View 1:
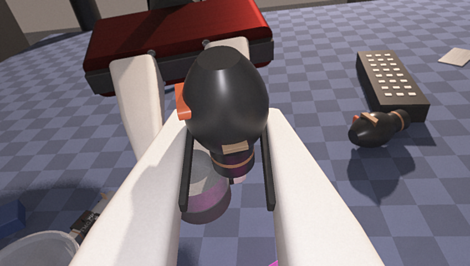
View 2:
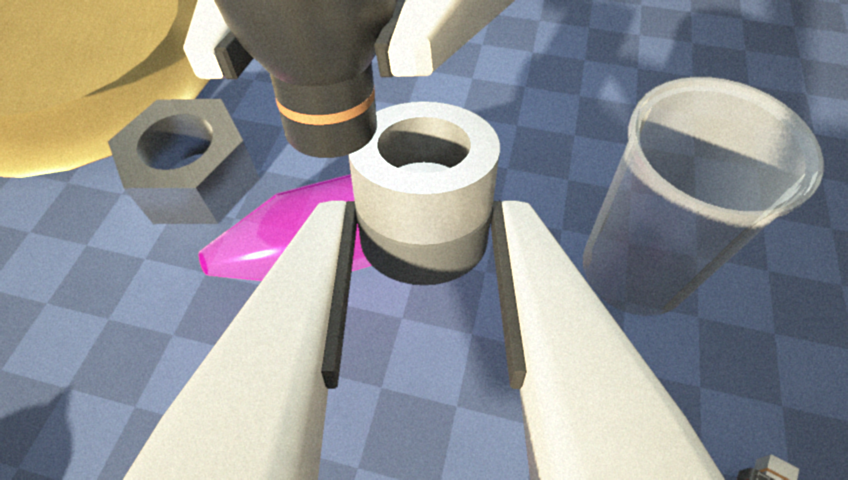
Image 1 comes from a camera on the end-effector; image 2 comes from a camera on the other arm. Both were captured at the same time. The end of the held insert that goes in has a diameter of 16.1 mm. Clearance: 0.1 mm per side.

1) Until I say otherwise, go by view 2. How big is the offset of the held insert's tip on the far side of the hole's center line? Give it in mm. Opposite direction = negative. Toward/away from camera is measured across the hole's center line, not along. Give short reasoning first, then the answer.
View 2: tip at [332, 131], hole at [424, 143]
View 1: tip at [233, 161], hole at [191, 165]
Let g be the gap along the axis, d the offset away from view 2's camera, and s the offset to the right in view 2
s ≈ -15.8 mm
In view 2 it looks 2.1 mm out along the axis: 0.81 g + 0.59 d + 0.06 s = 2.1
In view 1 it looks -3.8 mm out along the axis: 0.62 g - 0.79 d + 0.05 s = -3.8
Solving: g = 0.6 mm, d = 4.3 mm
Answer: +4.3
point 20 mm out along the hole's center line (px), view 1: [178, 130]
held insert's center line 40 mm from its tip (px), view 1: [221, 74]
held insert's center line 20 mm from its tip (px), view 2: [313, 18]
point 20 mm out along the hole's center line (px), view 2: [424, 30]
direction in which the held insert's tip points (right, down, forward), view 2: [0.01, 0.68, 0.73]
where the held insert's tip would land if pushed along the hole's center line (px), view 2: [332, 134]
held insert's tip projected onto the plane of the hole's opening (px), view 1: [233, 162]
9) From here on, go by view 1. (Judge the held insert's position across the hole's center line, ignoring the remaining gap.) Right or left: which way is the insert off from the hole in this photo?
It's off to the right.
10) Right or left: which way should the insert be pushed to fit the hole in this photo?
It should be pushed to the left.
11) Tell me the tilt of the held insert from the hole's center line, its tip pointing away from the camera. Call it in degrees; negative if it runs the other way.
0
